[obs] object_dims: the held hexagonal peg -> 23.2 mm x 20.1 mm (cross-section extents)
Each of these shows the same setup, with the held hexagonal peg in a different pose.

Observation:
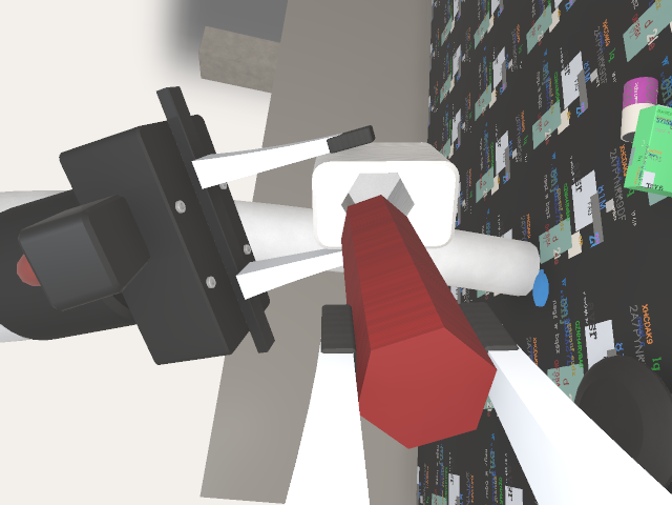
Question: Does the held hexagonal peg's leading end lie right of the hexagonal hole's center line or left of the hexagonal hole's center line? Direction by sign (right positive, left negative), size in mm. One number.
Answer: -3.4
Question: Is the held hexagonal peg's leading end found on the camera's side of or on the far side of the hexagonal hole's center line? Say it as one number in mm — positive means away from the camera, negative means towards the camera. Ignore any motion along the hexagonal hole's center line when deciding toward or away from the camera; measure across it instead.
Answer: 2.2
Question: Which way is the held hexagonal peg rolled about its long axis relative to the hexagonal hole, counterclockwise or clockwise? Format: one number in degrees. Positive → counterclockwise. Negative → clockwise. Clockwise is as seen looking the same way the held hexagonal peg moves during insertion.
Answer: 19
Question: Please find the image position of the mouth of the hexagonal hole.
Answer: x=377, y=204
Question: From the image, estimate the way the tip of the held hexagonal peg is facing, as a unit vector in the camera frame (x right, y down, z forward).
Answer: [-0.01, -0.35, 0.94]

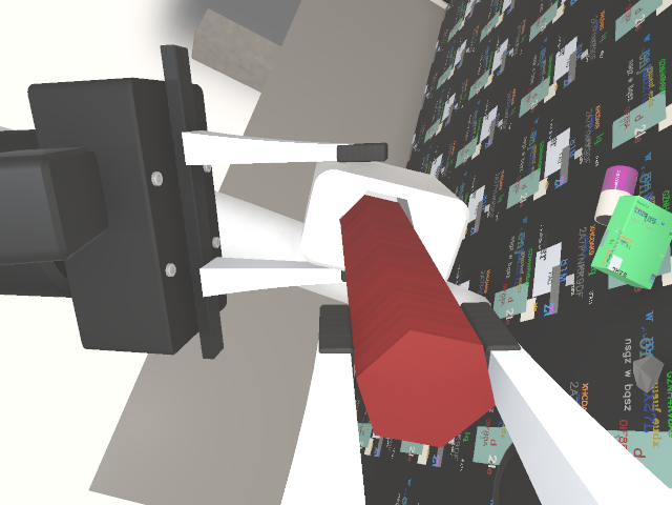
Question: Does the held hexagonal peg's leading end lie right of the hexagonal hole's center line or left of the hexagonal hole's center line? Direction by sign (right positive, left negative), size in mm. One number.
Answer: -1.2
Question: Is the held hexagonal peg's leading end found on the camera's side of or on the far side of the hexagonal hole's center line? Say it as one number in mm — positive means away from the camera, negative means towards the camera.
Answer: -0.9
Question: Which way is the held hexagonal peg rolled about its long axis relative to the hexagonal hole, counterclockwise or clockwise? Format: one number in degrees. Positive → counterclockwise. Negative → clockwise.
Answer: 0
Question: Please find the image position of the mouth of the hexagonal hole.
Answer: x=377, y=228
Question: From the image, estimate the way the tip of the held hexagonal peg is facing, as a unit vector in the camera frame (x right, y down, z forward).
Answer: [-0.02, -0.35, 0.94]
